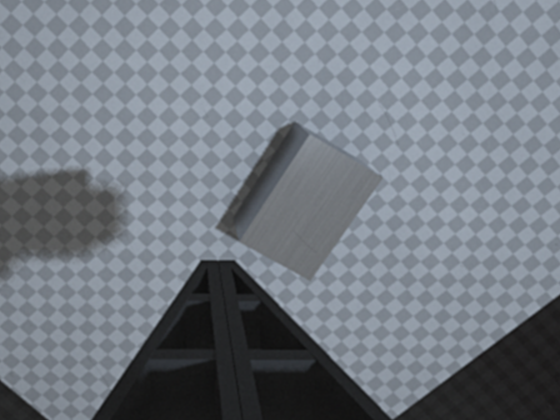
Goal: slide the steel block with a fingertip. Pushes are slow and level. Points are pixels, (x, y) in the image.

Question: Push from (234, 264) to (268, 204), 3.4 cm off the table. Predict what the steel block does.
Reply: It slides, and turns clockwise by about 25° (seen from above).
